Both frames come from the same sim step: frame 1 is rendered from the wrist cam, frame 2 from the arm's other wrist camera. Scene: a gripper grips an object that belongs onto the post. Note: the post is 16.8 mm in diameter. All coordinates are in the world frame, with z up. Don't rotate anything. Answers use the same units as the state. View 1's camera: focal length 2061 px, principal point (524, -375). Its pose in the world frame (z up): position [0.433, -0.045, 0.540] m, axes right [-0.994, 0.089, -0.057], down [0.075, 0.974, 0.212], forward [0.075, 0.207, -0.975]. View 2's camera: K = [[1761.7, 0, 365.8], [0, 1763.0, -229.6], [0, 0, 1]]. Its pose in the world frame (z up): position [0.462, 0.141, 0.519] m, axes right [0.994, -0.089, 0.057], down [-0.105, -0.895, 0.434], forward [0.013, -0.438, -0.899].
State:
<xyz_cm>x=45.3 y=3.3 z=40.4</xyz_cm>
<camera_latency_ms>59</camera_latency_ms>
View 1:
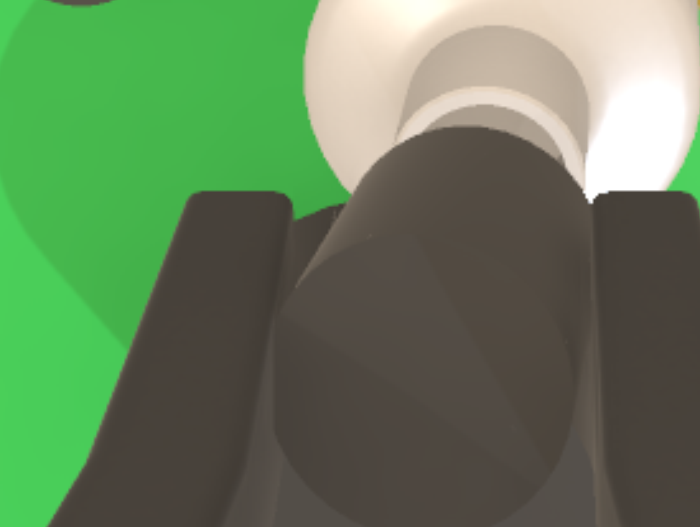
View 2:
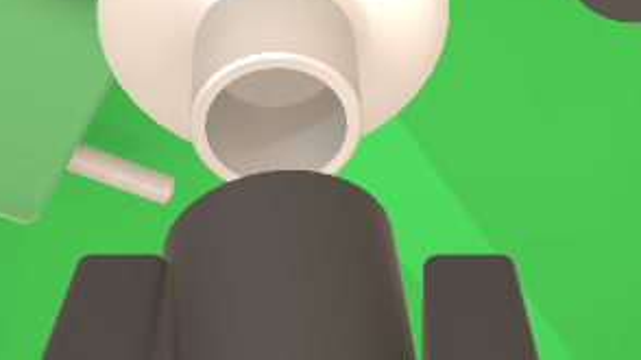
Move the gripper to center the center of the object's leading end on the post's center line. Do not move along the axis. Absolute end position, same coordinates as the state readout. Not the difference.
x=45.3 y=3.5 z=40.4
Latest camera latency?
59 ms
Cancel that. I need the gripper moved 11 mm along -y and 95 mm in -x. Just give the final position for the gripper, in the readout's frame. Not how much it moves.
x=35.8 y=2.2 z=40.4
